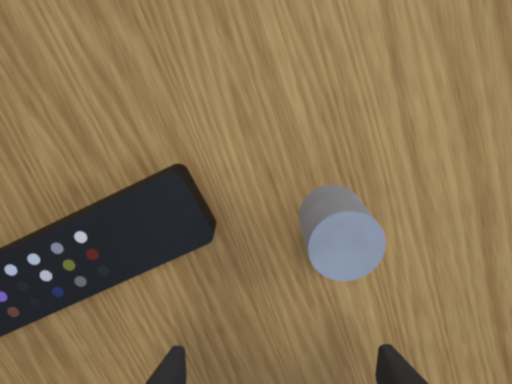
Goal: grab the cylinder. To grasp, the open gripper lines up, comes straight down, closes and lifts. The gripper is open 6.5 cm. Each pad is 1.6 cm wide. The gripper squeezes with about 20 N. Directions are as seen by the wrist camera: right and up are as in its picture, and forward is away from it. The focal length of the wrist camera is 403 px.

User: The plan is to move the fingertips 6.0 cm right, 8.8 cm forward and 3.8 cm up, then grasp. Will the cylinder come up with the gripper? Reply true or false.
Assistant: false

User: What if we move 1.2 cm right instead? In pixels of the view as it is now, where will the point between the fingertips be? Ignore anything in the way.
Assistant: [315, 362]
